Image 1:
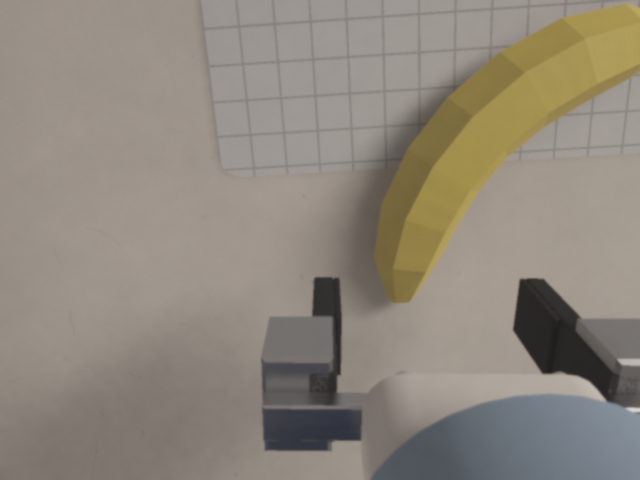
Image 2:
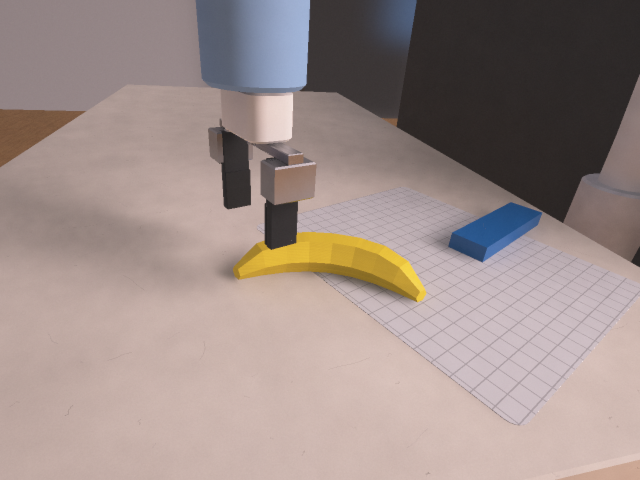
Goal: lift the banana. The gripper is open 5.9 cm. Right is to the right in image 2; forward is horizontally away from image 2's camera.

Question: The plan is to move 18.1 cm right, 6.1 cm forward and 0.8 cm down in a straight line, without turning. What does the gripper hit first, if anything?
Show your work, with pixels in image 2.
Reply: Path of the gripper's tip: (257, 222) to (474, 212)
Height above the table: 4.4 cm to 3.6 cm
Nothing is in the way.
Answer: Nothing
